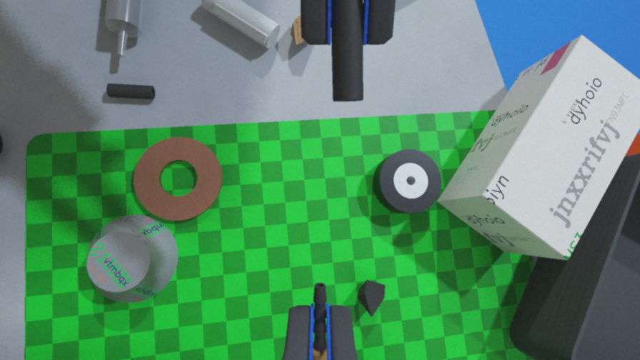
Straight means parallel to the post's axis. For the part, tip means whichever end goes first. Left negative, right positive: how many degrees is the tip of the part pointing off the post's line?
2°

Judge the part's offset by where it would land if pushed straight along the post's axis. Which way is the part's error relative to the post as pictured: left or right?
Right

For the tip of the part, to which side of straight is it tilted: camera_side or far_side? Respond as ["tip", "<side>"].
["tip", "camera_side"]

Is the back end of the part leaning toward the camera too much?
No
